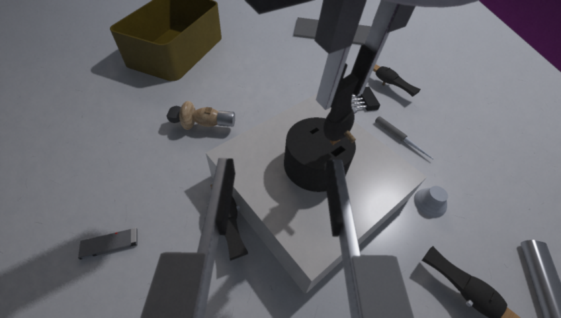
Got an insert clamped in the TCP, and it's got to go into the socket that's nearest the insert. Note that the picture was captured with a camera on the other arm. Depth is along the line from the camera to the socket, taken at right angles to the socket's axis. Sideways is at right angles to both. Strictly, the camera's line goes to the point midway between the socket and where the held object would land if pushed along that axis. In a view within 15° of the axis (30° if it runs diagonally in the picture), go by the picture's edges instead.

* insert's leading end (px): [336, 139]
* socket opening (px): [338, 151]
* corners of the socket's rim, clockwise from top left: [330, 152], [340, 145], [345, 149], [335, 156]
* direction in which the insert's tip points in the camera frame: [0.13, 0.35, 0.93]
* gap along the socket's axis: 14 mm
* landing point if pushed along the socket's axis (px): [333, 150]

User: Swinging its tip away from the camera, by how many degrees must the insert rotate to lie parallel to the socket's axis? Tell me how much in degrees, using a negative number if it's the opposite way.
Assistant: -20

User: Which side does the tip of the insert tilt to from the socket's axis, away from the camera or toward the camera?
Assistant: away

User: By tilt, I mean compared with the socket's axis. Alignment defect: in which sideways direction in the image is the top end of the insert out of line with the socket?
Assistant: Left

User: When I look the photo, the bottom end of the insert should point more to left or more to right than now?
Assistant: left
